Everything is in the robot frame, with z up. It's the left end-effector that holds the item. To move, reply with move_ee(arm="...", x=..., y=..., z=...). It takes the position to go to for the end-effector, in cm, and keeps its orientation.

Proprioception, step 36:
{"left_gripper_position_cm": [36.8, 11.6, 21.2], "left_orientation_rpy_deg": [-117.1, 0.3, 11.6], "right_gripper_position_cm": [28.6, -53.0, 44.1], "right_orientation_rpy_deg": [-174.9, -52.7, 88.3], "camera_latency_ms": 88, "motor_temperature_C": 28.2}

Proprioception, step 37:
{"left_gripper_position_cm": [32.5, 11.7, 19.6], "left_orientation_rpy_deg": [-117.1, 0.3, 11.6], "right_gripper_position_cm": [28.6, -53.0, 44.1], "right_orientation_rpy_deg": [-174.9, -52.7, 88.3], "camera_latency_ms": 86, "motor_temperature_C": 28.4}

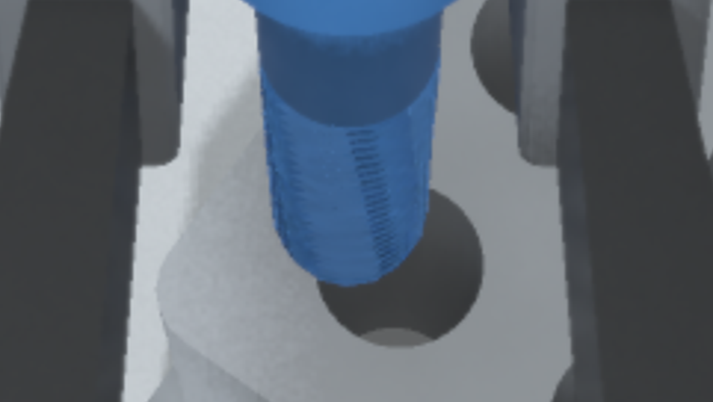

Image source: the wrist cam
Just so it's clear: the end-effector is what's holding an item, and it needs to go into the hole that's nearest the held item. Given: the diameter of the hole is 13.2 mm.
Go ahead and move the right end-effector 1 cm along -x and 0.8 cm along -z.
move_ee(arm="right", x=27.6, y=-53.0, z=43.3)
